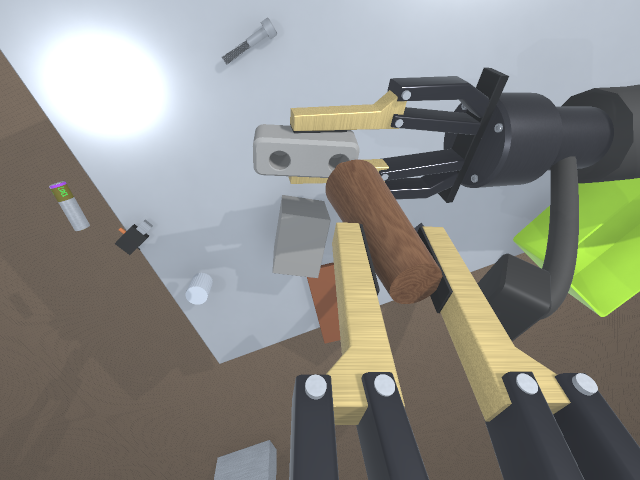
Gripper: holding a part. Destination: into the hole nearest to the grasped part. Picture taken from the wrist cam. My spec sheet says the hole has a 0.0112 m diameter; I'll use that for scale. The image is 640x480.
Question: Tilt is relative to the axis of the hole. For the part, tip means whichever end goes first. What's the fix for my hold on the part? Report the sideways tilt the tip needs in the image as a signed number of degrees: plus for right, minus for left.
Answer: 9°

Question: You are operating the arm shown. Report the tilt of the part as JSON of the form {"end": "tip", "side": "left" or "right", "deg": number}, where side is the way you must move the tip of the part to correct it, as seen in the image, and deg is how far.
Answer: {"end": "tip", "side": "right", "deg": 9}

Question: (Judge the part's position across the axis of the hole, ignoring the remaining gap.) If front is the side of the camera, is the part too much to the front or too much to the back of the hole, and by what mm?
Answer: Too much to the front, 2.0 mm.

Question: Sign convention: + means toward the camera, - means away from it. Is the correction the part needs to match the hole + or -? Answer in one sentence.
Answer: The correction is -.

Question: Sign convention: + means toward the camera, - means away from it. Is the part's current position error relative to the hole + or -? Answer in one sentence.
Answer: The error is +.

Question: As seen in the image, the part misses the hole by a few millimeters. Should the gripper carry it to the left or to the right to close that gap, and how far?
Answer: To the left, 1.2 mm

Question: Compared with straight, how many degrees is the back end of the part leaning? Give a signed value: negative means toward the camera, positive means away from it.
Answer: -3°
